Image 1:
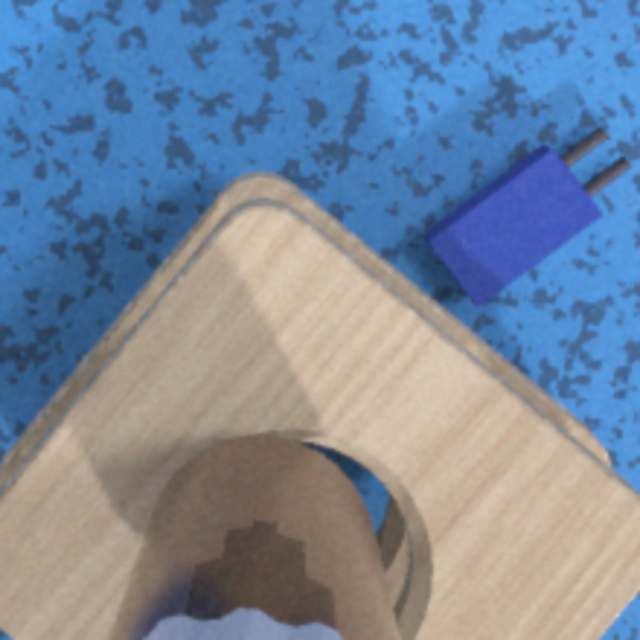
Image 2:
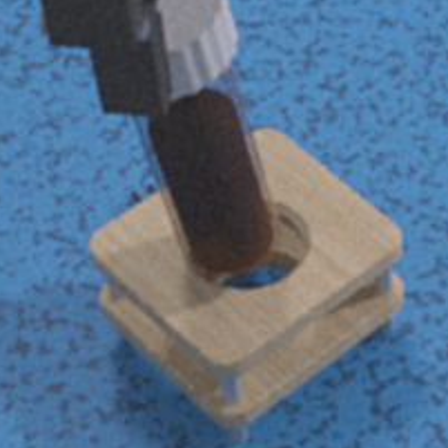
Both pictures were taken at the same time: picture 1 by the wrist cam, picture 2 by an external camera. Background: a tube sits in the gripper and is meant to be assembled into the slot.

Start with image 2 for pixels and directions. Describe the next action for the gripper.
Swing the tube's rear end 8° to the right, pivoting on its tip. Move the tube 4.3 mm to the right and 2.7 mm further from the camera. Then push it straight in.
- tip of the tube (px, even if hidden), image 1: (261, 552)
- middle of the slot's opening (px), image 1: (294, 567)
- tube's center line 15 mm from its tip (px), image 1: (259, 595)
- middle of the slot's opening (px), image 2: (250, 243)
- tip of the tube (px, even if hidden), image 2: (233, 243)
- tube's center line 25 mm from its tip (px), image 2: (212, 180)
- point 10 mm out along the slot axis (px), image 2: (247, 218)
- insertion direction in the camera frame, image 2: [-0.06, 0.74, 0.67]
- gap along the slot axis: 3.9 mm
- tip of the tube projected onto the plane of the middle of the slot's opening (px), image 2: (234, 253)
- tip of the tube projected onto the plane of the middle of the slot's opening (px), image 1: (260, 538)
